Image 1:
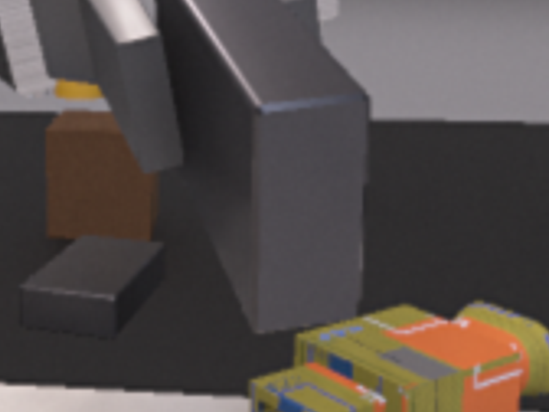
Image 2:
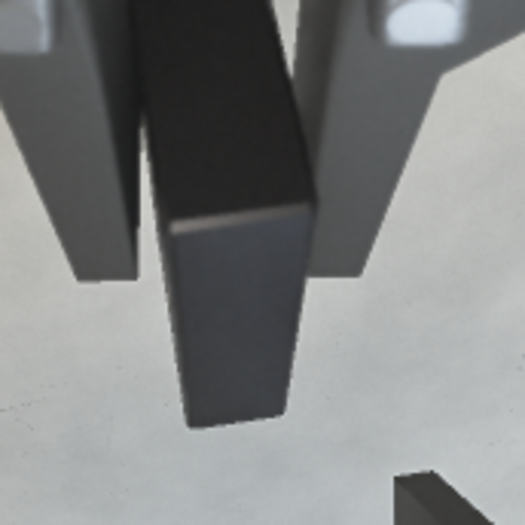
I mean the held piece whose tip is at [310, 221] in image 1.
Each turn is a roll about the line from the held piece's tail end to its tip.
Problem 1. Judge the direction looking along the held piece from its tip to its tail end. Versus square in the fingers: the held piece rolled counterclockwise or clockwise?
Clockwise

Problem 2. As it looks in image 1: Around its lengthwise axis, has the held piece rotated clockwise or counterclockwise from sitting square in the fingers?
Clockwise

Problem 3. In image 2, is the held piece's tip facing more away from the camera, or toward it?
Away

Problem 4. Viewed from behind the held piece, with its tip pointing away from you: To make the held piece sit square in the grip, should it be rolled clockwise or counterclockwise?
Clockwise

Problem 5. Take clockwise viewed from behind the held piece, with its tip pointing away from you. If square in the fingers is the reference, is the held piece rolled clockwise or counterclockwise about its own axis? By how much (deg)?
Counterclockwise, 8°
